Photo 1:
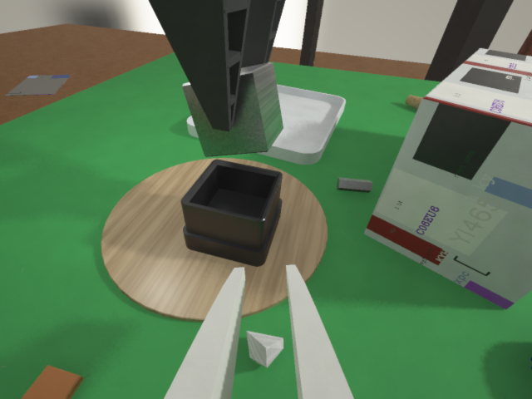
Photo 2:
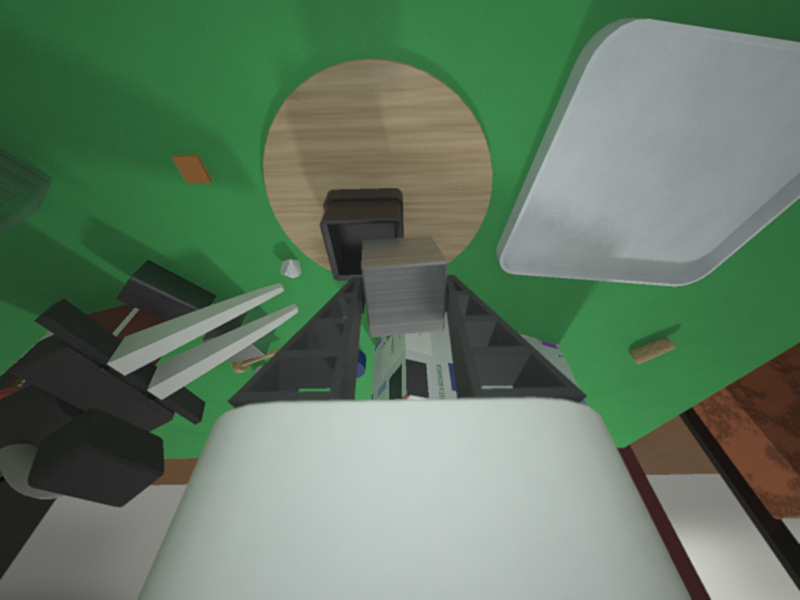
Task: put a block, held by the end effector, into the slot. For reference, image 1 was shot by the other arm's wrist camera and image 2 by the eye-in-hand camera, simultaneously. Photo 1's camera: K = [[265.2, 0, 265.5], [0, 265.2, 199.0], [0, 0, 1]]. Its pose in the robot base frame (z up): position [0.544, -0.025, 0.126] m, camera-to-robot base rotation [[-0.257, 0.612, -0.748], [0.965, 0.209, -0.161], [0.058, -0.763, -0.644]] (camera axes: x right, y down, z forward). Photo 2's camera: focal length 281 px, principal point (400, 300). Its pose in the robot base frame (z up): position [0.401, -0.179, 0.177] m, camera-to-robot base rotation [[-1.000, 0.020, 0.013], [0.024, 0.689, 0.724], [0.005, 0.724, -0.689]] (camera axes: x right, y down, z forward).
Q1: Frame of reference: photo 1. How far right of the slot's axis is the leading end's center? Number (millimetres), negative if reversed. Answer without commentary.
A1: 6.7
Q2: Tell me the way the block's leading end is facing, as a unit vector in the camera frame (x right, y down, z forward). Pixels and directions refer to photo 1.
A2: [0.19, 0.85, 0.49]
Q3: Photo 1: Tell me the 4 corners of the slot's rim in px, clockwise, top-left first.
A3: (217, 162), (276, 174), (258, 215), (188, 199)
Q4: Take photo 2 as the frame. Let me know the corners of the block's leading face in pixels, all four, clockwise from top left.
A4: (364, 241), (429, 236), (428, 293), (370, 298)
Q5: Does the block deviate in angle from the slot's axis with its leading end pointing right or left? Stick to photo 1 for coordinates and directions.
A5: Right
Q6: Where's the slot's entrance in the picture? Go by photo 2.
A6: (363, 253)
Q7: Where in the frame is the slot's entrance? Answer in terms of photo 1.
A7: (235, 185)
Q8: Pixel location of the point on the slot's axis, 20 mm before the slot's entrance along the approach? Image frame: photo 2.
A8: (361, 273)
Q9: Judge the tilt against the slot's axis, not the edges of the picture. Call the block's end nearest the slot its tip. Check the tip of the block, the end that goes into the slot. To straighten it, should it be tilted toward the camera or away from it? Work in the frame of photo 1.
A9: Away from it
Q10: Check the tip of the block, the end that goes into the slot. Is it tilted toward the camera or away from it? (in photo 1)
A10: Toward the camera
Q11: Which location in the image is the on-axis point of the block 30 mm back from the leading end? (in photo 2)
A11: (404, 292)
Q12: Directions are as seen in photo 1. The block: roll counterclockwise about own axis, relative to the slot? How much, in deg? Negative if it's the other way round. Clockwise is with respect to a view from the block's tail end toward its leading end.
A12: 0.0
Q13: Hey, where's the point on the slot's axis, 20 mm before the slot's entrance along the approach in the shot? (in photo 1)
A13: (235, 156)
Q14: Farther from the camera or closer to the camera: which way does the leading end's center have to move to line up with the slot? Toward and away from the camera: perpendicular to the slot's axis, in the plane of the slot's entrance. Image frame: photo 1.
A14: Closer
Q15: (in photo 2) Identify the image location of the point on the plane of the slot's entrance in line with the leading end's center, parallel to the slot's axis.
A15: (398, 251)
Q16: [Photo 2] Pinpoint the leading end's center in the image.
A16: (398, 269)
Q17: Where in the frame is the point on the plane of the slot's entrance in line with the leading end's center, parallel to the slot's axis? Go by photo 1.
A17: (246, 166)
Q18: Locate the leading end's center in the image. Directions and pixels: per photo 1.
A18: (246, 142)
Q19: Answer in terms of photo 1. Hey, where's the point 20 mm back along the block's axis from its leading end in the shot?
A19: (238, 109)
